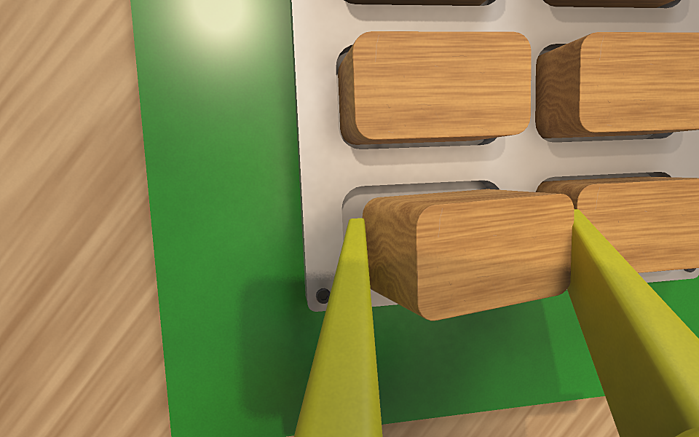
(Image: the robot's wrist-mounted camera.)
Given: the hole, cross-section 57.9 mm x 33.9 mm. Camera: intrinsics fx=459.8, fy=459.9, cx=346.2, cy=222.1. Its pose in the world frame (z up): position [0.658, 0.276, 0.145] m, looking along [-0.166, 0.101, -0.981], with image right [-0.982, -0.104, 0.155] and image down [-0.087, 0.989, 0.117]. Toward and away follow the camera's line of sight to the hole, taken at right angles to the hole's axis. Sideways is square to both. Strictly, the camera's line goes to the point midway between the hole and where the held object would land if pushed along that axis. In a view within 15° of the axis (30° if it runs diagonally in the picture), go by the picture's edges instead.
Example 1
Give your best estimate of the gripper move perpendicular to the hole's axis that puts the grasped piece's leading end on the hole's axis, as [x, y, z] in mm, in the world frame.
[1.3, -0.9, 0.0]
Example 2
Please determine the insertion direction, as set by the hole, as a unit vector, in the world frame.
[0.00, 0.00, -1.00]
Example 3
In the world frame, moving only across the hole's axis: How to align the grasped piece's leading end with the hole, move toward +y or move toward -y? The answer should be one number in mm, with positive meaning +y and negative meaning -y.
-0.9
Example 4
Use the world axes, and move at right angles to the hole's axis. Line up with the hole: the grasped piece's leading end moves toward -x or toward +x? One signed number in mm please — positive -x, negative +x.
-1.3
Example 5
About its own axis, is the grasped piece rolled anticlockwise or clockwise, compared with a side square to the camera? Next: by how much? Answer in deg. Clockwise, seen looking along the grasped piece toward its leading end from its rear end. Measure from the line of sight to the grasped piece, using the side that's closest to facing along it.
Anticlockwise, 17°
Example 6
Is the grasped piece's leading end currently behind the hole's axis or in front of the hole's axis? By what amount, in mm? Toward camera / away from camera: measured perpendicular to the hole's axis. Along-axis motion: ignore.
Behind, 1.5 mm
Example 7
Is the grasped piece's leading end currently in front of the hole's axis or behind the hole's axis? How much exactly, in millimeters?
Behind, 1.5 mm
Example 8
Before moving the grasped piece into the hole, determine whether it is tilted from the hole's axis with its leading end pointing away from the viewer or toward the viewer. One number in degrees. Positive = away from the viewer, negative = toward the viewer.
-14
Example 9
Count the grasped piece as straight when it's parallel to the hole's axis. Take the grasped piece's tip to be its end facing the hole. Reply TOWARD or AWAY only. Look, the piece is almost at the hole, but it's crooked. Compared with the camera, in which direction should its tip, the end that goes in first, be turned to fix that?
AWAY
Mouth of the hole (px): [424, 231]
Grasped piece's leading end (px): [436, 237]
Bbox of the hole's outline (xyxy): [341, 180, 502, 283]
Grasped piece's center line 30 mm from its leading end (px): [499, 253]
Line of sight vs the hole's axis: 20°
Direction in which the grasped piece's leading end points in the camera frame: [-0.40, -0.11, 0.91]
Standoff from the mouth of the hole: 8.1 mm
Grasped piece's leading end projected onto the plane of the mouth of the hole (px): [428, 234]
